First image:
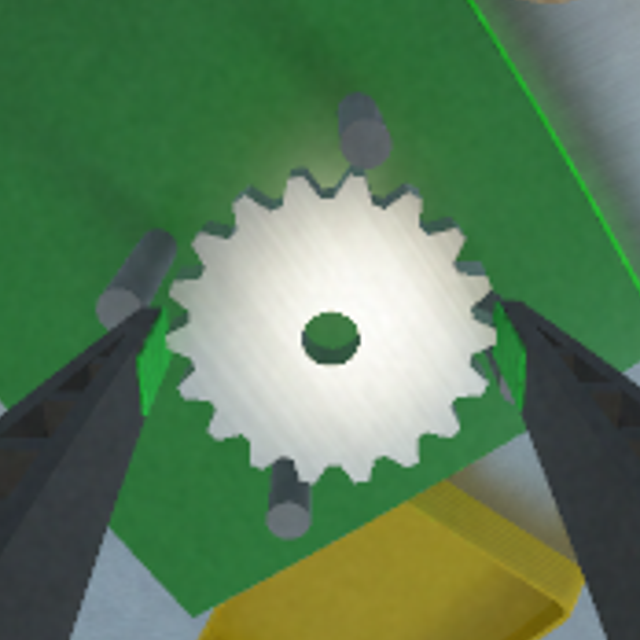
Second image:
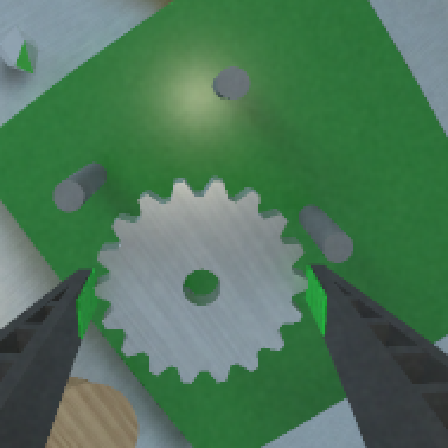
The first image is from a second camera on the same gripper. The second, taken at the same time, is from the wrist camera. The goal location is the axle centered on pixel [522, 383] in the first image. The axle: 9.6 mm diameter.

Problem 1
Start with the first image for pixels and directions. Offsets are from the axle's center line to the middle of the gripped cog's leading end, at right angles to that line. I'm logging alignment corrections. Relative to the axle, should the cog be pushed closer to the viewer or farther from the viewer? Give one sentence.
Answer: It should be pushed farther from the viewer.
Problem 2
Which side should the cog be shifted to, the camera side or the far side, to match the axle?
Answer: The far side, 31.0 mm.
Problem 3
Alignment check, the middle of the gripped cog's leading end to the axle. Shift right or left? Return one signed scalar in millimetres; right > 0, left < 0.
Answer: 31.7
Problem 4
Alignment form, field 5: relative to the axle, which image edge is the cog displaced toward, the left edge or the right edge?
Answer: Left edge
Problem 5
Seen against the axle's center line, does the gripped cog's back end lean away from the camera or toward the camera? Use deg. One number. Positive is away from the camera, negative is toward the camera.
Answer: 0
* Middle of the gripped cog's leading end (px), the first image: (331, 322)
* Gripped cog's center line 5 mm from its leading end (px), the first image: (331, 332)
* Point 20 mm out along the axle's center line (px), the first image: (543, 427)
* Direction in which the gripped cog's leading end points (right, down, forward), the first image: [0.02, -0.37, 0.93]
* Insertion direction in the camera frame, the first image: [-0.01, -0.37, 0.93]
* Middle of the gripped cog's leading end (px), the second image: (200, 278)
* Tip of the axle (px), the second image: (68, 196)
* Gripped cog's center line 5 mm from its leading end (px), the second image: (201, 283)
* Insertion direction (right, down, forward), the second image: [-0.01, -0.32, 0.95]
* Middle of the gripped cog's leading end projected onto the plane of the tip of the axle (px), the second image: (200, 260)
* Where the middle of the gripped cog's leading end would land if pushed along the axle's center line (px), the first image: (331, 290)
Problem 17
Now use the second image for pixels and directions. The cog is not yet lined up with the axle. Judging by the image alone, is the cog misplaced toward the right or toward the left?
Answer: Toward the right
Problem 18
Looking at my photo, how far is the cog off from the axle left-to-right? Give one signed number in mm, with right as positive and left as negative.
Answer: +39.5 mm
